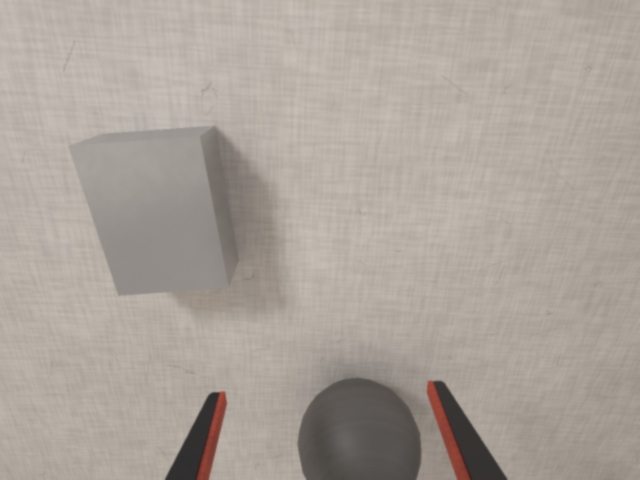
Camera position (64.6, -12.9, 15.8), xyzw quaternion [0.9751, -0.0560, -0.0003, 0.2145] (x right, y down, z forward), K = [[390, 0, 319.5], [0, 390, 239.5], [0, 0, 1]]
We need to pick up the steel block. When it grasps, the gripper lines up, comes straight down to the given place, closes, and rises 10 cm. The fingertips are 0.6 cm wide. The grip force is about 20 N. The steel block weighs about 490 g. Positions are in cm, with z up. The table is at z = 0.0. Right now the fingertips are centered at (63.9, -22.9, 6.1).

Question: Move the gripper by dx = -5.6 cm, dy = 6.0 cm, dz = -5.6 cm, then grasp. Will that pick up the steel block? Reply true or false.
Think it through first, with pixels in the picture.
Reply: Open fingertips: (85, 193) and (251, 185)
Their height above the table: 0.5 cm
Way in: clear.
The fingers overlap it by 1.9 cm from their tips.
Width at the pads: 4.4 cm
Once gripped, the pads press on it head-on.
Weight: about 490 g
Center of mass: (166, 211), 0.7 cm horizontally from the middle of where it's gripped
The pads can hold that.
Answer: true

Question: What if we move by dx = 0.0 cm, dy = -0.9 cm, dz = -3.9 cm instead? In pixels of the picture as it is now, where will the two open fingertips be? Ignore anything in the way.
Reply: (248, 341) and (402, 333)

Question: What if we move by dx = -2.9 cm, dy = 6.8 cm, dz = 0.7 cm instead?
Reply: (43, 227) and (316, 213)

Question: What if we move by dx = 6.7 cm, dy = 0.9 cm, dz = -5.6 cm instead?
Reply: (392, 270) and (541, 262)

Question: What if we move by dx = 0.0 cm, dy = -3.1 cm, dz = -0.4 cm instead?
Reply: (246, 448) and (423, 439)

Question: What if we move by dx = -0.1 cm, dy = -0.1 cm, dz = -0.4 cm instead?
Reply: (225, 389) and (419, 379)

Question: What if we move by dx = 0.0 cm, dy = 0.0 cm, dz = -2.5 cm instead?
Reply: (239, 346) and (410, 338)

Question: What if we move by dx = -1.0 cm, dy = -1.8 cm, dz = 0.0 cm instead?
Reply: (208, 435) and (397, 426)
